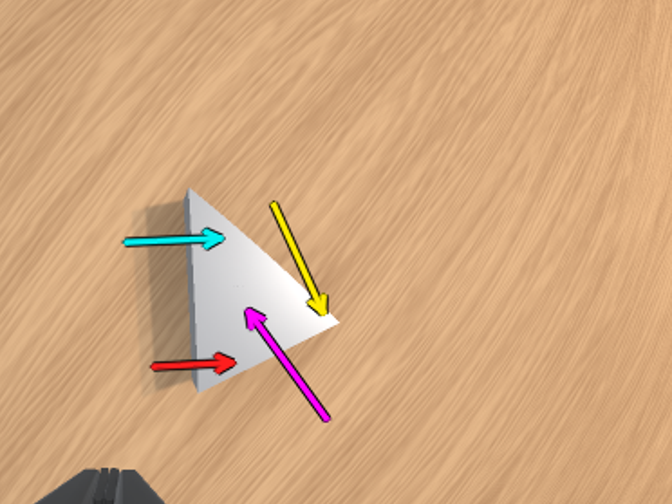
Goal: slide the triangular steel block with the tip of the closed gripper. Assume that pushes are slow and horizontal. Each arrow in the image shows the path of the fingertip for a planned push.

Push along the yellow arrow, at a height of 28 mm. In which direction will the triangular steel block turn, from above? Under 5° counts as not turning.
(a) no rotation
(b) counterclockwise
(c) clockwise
c
